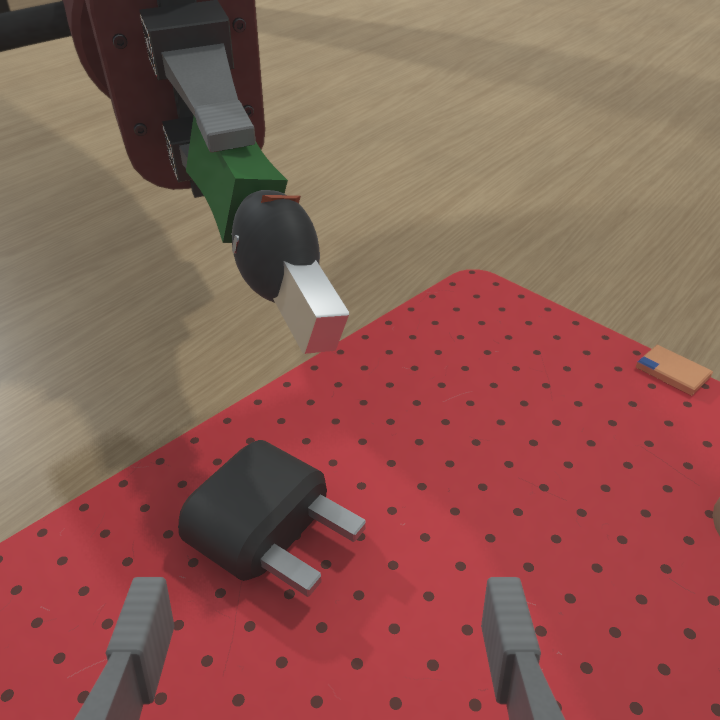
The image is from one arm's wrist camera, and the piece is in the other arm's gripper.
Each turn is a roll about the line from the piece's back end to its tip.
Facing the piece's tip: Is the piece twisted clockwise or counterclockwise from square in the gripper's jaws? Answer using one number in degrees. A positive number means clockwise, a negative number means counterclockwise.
+17
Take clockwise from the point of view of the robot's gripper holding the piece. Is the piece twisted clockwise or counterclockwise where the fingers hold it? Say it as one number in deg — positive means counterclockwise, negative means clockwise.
+17
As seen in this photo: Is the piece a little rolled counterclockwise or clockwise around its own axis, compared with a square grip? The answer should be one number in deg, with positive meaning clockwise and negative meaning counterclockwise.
+17
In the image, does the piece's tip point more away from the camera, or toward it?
Toward
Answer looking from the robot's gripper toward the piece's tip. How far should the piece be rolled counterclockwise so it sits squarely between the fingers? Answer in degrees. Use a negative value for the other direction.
-17
